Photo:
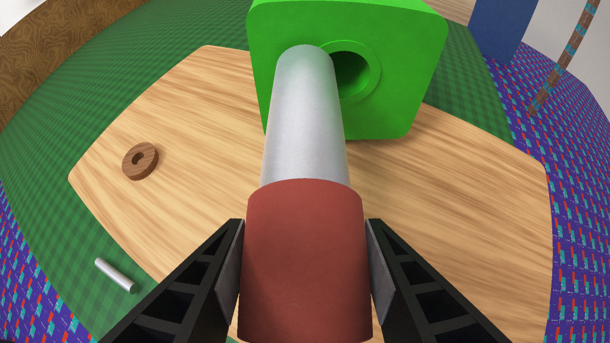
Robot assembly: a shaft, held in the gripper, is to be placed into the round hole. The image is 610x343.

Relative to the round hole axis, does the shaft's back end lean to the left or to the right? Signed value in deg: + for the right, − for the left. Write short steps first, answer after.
Tip at (305, 69)
50 mm back along its center line: (305, 139)
If it were straight, that would be at (311, 139)
The difference has a component of 5.8 px to the left
At about 2.53 px/mm, that's 5.8 / 2.53 = 2.3 mm
Its back end leans asin(2.3 / 50) = 3° that way, so its tip points to the right
Final answer: -3

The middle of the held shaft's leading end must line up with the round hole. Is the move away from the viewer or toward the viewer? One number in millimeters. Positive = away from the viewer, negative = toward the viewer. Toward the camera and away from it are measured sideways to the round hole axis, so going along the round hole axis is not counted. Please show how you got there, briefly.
Tip at (305, 69), round hole at (341, 76)
Gap along the axis ≈ 4.2 mm
Pushed straight in, it lands at (304, 65)
Its miss has a component of 16.9 px toward the viewer
Scale that way ≈ 1.45 px/mm
Offset = 16.9 / 1.45 = 11.7 mm
Final answer: +11.7

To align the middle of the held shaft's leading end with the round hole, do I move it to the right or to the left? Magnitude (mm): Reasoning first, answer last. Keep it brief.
Tip at (305, 69), round hole at (341, 76)
Gap along the axis ≈ 4.2 mm
Pushed straight in, it lands at (304, 65)
Its miss has a component of 34.6 px to the left
Scale that way ≈ 1.78 px/mm
Offset = 34.6 / 1.78 = 19.4 mm
Final answer: Right, 19.4 mm

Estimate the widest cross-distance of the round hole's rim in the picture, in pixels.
58 px

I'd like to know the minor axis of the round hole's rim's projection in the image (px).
47 px

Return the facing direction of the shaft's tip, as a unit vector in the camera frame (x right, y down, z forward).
[0.00, -0.83, 0.55]
